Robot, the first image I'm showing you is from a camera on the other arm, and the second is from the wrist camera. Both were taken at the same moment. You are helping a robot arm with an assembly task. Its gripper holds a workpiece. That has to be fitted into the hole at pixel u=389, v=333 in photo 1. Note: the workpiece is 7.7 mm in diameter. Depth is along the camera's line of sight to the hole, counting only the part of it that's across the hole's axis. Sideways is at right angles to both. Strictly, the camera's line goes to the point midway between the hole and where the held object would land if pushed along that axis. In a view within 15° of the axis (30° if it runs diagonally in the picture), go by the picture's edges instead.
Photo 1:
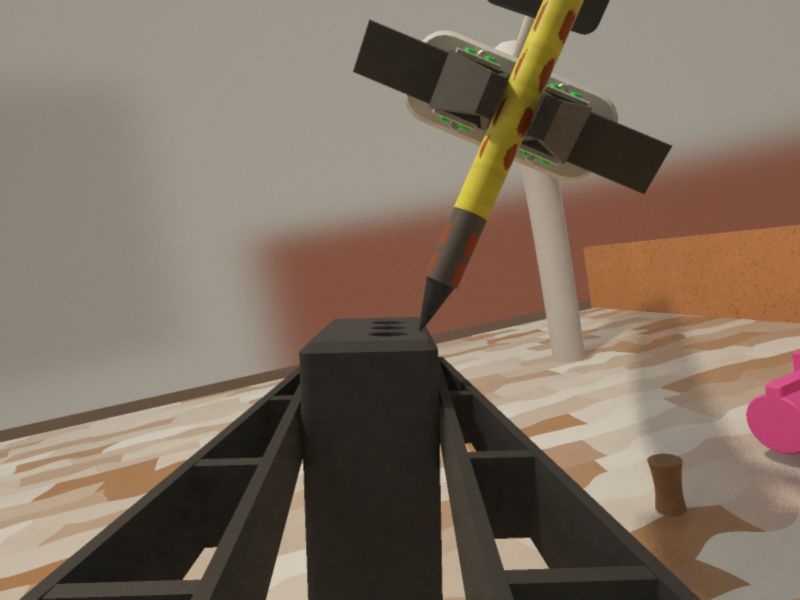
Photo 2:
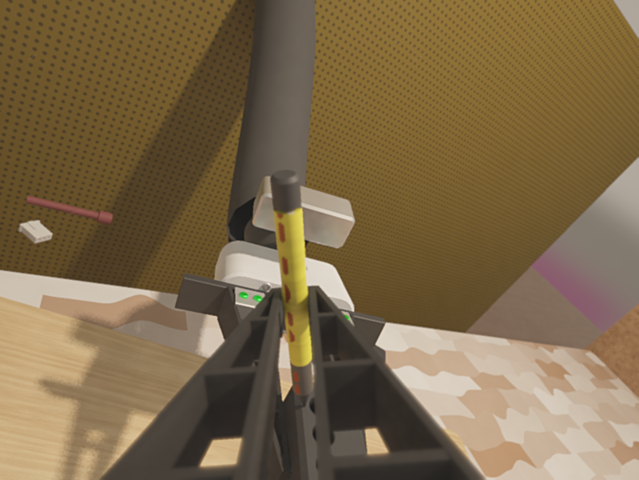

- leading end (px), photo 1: [419, 330]
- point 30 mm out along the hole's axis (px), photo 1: [386, 192]
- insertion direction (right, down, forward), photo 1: [0.02, 1.00, 0.06]
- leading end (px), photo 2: [304, 406]
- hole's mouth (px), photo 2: [319, 406]
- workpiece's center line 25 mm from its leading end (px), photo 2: [300, 361]
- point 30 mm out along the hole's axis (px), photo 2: [352, 355]
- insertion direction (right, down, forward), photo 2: [-0.38, 0.79, 0.48]
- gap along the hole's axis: 0 mm
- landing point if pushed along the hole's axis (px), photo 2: [304, 406]
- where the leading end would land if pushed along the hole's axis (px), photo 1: [419, 332]
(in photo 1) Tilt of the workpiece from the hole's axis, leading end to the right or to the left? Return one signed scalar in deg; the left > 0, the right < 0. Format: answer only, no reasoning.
24.5
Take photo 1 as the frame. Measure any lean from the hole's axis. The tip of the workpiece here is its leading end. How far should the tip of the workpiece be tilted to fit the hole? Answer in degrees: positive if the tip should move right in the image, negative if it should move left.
+24.5°
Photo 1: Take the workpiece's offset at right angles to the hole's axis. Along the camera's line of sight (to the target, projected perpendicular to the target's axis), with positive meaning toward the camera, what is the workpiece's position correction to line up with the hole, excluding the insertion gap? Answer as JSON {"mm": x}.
{"mm": 1}
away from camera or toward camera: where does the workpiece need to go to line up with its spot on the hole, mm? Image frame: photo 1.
toward camera, 1 mm
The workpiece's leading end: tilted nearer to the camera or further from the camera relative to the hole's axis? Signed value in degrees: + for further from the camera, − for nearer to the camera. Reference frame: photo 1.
0.6
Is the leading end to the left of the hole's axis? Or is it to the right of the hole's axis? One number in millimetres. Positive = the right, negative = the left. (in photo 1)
7
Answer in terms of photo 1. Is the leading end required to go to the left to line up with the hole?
yes
